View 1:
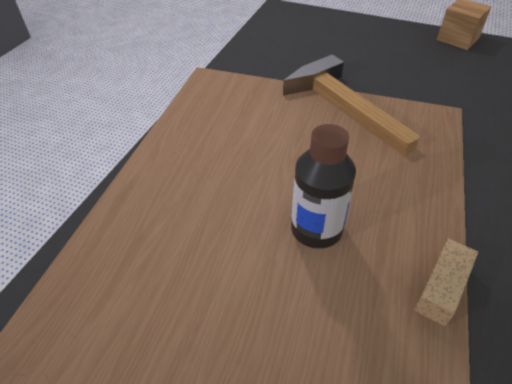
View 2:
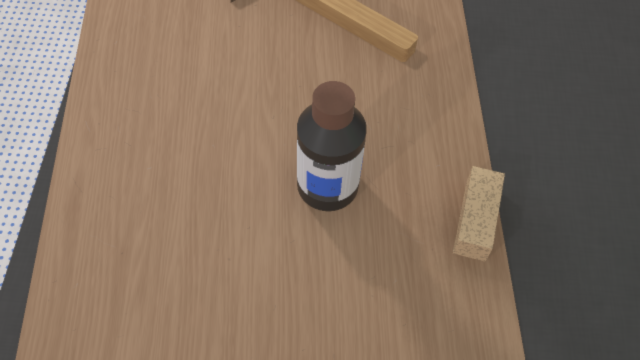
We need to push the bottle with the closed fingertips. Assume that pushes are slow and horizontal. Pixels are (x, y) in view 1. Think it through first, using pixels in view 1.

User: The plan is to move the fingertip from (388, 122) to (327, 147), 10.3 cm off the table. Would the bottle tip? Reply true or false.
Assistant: Center of mass: (321, 193)
The push is 10.3 cm up, and the edge of the base is 2.4 cm past the center of mass.
Tipping takes table friction over about 0.2, and most tables have more.
Answer: true
